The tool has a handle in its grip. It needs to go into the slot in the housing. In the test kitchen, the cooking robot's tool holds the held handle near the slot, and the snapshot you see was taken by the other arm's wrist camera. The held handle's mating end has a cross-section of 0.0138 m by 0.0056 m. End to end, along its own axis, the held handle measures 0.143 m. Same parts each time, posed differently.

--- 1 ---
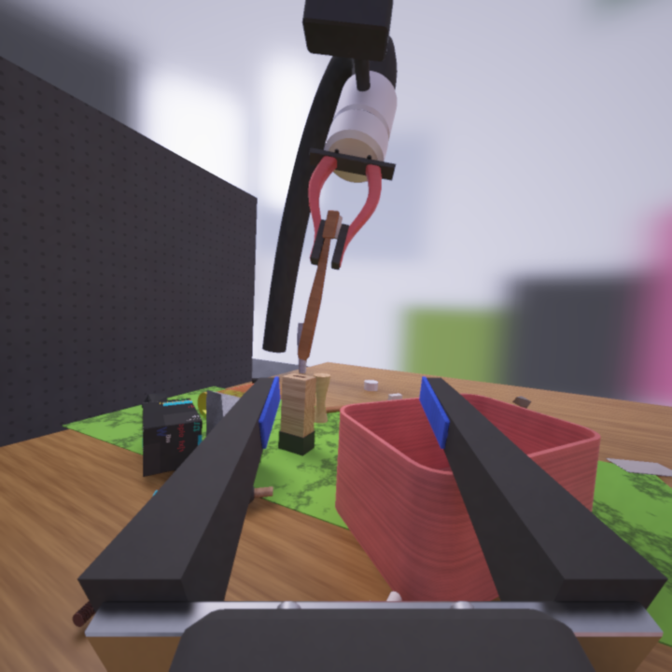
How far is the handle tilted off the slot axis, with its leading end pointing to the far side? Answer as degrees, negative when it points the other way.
2
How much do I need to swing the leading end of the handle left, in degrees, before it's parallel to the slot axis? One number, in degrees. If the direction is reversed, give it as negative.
-9
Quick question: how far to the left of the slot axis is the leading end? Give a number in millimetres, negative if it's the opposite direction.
-2.1
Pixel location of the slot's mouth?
(299, 376)
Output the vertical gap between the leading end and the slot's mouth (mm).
16.7

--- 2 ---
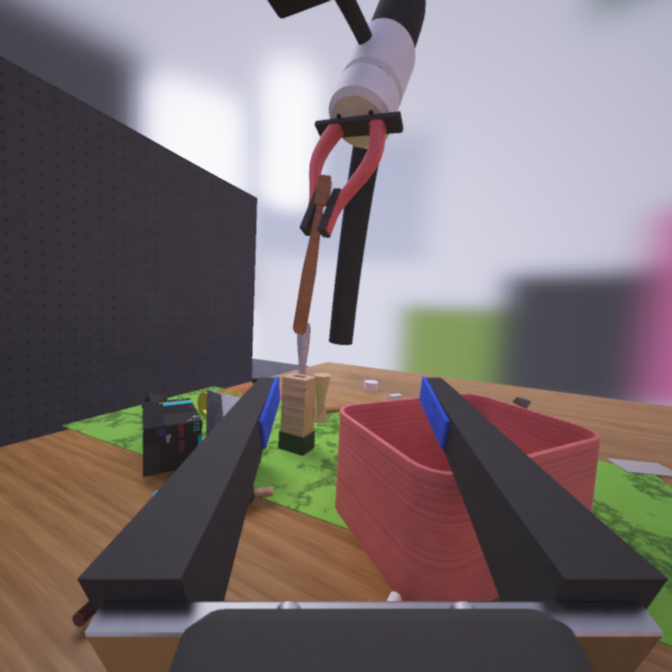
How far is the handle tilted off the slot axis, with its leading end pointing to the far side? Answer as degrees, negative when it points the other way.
5
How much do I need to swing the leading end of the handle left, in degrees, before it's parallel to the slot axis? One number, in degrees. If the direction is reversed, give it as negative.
-7
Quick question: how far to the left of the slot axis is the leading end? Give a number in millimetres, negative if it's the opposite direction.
2.5
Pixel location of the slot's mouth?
(299, 376)
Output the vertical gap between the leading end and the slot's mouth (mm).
41.8

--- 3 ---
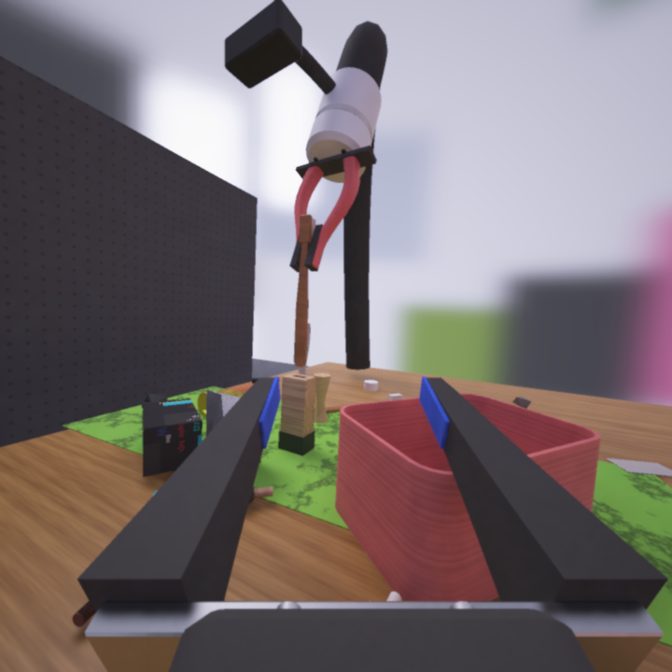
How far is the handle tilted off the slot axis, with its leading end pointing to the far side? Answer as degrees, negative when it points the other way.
0
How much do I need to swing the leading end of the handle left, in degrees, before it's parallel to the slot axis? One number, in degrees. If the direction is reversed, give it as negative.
0
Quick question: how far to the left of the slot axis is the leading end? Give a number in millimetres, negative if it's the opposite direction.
0.2
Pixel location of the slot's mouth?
(299, 376)
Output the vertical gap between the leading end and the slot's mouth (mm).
9.8

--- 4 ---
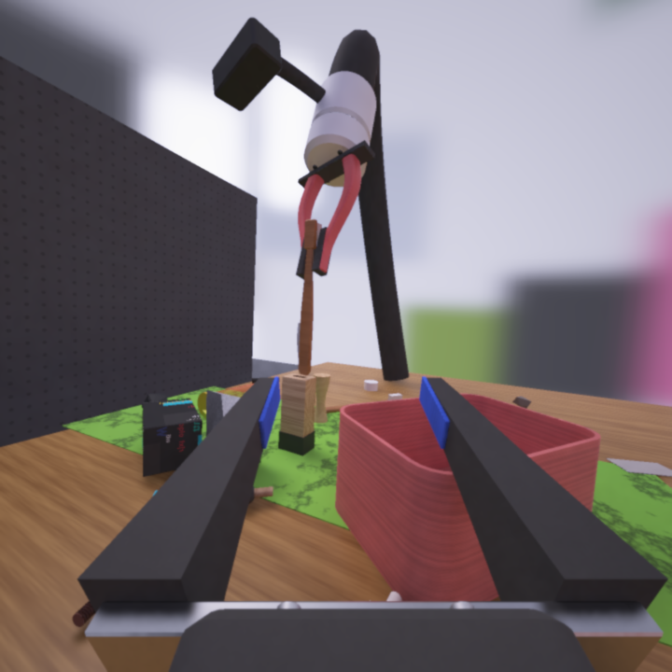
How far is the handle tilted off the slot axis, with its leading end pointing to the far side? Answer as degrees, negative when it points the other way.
3
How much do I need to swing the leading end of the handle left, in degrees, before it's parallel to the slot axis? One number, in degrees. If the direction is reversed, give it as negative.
0
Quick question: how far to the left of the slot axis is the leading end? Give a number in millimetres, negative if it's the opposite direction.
-4.6
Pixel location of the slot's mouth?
(299, 376)
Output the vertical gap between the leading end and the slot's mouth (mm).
2.8

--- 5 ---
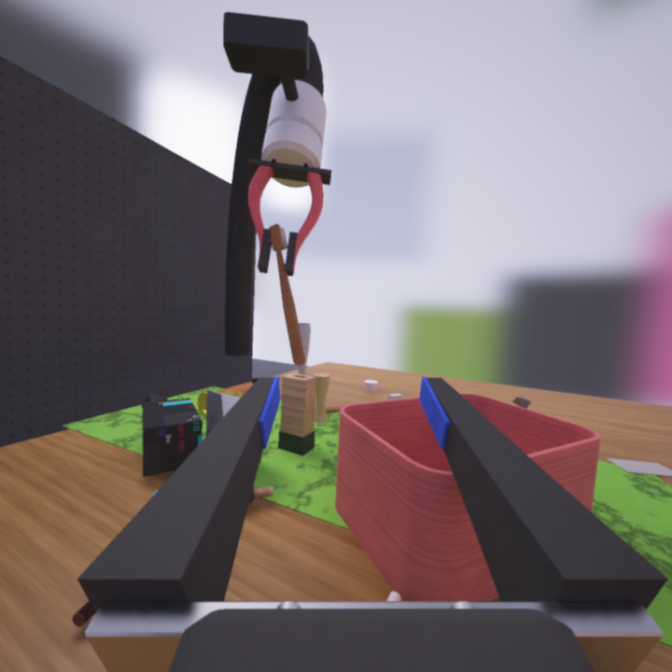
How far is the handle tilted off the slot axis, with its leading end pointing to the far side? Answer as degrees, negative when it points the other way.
-10
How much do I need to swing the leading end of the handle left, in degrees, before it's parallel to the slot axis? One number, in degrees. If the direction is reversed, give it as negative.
13
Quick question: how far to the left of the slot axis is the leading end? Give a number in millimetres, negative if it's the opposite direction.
0.0
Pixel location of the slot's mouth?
(299, 376)
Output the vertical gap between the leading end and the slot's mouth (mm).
10.9

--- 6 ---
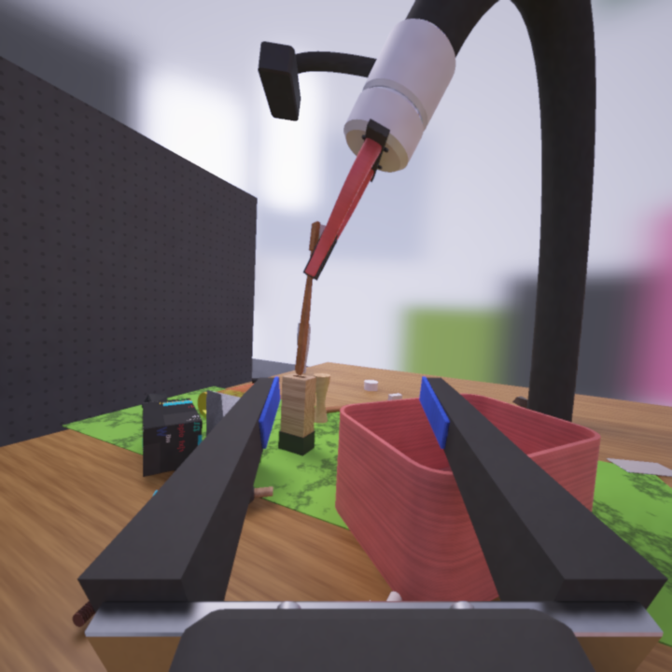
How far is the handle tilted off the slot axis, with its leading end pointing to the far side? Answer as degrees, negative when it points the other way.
3
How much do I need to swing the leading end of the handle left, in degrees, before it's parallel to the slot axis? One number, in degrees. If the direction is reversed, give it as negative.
-4
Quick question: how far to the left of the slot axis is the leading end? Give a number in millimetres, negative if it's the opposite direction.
0.9
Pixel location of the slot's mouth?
(299, 376)
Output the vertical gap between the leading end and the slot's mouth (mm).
2.4

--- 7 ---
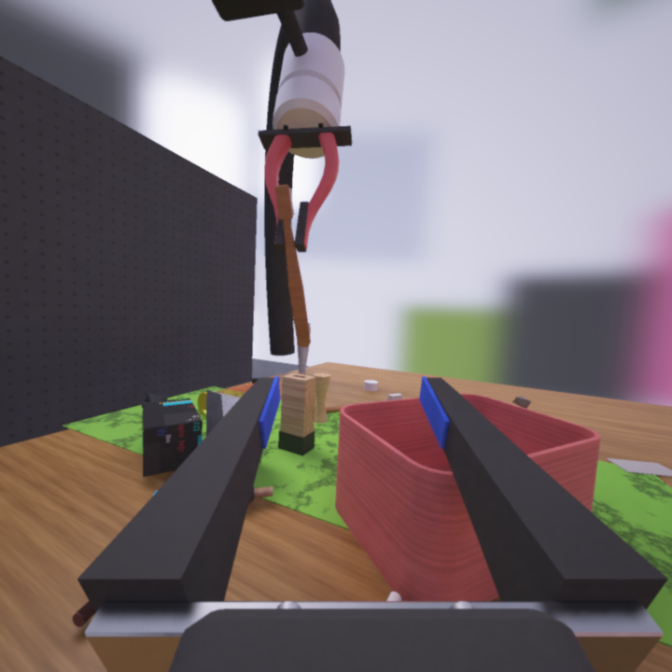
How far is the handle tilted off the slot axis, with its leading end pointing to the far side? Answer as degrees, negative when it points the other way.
16
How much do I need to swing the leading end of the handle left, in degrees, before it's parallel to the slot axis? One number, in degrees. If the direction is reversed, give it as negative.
10
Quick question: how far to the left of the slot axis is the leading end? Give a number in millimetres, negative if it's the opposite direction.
-3.7
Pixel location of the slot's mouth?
(299, 376)
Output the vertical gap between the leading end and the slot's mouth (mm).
28.8

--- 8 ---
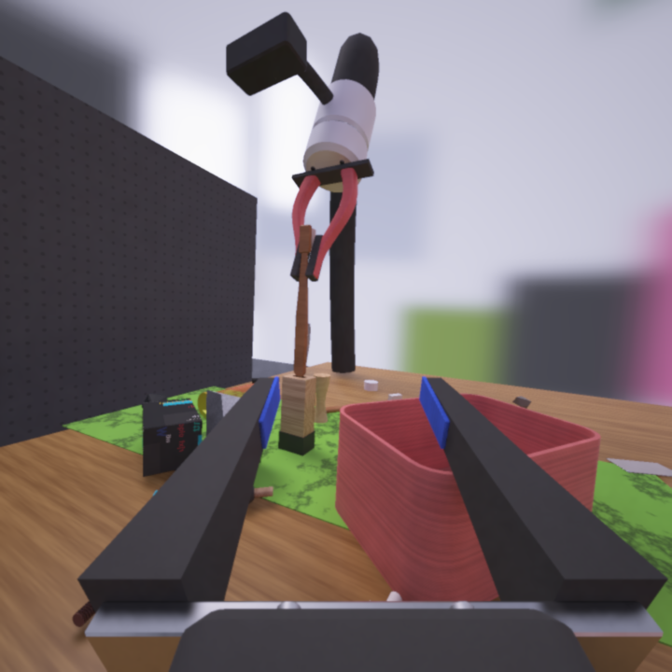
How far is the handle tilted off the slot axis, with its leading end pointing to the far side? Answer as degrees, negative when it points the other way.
0
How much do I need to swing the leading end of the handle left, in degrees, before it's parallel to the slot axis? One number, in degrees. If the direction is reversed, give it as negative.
0
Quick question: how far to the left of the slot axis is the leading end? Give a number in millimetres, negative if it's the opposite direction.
0.0
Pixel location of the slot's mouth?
(299, 376)
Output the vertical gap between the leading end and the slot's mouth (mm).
0.7
